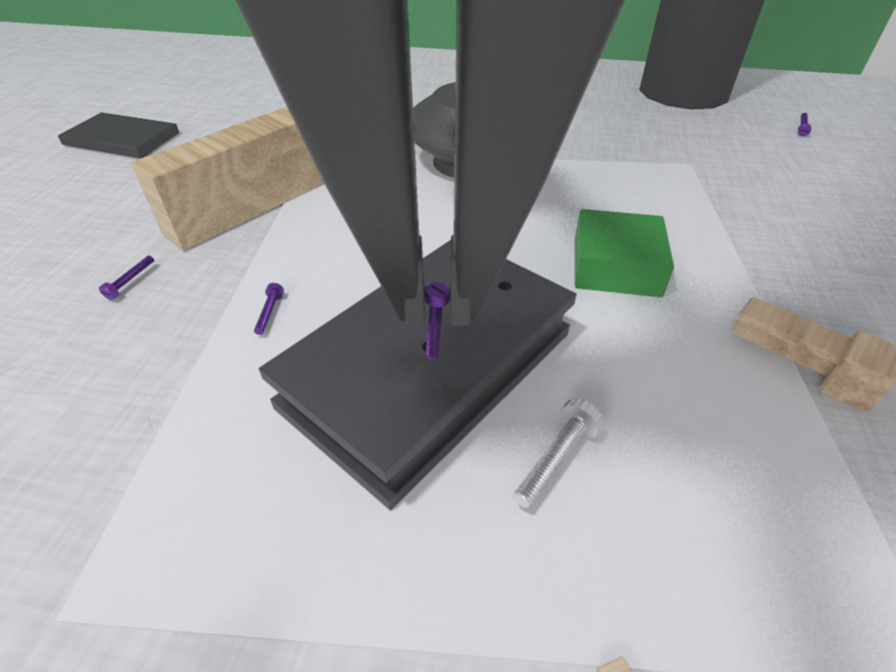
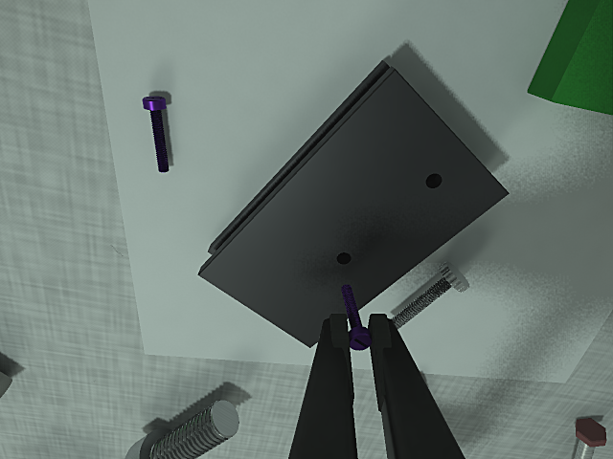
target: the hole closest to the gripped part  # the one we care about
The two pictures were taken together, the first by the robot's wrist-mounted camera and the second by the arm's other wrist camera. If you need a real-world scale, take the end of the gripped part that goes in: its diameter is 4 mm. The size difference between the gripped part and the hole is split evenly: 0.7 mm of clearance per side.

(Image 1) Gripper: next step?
Swing the gripped part's back end 5° left, pivoting on its tip. Shift the gripped part 0.6 mm left and 9.3 mm farther from the camera. Then slide it straight in.
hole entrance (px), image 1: (429, 346)
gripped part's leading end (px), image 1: (431, 354)
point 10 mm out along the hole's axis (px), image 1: (429, 325)
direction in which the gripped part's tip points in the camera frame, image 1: [-0.08, 0.71, 0.70]
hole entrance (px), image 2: (343, 258)
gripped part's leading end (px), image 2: (346, 288)
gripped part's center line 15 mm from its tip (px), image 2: (353, 316)
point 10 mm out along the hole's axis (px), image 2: (346, 274)
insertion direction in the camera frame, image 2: [0.00, -0.49, 0.87]
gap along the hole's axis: 5.9 mm
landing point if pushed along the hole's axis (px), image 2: (344, 278)
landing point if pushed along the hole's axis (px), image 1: (432, 366)
